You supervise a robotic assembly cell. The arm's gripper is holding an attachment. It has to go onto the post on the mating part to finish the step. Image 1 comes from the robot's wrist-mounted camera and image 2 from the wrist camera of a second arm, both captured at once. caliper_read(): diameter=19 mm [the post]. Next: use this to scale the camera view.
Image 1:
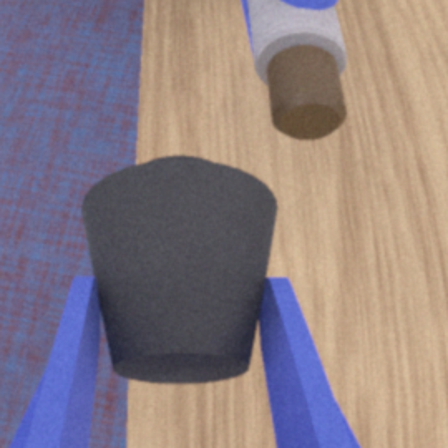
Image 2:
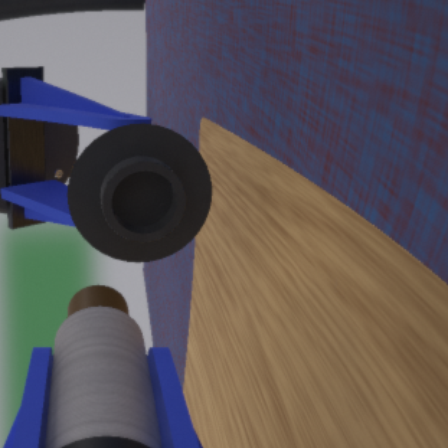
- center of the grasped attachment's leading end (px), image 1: (179, 185)
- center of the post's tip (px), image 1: (310, 122)
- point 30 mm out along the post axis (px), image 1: (323, 232)
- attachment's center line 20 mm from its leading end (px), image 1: (180, 257)
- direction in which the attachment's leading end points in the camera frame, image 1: [0.00, -0.93, 0.38]
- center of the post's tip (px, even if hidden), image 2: (97, 308)
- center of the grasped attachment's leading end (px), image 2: (144, 203)
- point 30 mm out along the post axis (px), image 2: (96, 268)
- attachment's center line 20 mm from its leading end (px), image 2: (137, 187)
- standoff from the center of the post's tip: 11.1 mm
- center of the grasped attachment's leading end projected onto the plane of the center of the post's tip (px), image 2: (148, 214)
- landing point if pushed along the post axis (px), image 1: (179, 149)

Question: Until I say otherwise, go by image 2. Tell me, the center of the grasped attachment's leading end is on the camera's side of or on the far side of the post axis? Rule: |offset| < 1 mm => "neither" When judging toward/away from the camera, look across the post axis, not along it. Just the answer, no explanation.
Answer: camera's side

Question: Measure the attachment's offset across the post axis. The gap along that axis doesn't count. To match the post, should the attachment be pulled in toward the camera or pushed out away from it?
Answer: Pushed out

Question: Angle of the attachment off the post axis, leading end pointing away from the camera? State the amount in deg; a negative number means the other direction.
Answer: -1

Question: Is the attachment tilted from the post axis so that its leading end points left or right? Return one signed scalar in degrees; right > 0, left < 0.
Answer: 1

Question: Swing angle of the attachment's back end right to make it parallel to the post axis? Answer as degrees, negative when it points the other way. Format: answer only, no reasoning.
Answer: 1

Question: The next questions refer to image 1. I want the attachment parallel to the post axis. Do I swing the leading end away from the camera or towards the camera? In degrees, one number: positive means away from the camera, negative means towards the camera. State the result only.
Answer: -1
